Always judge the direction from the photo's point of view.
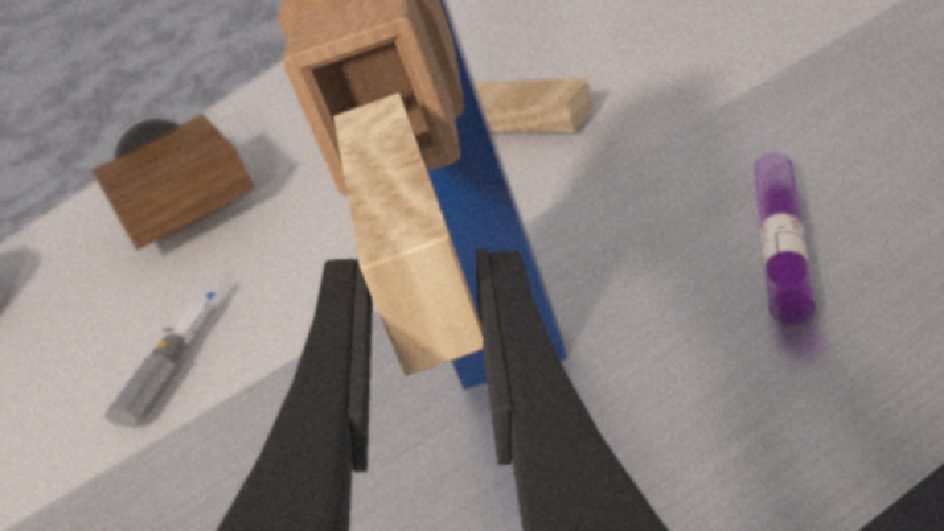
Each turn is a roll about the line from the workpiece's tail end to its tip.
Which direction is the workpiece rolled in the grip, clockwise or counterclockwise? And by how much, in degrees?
Counterclockwise, 16°
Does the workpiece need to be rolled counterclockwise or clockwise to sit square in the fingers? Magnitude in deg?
Clockwise, 16°
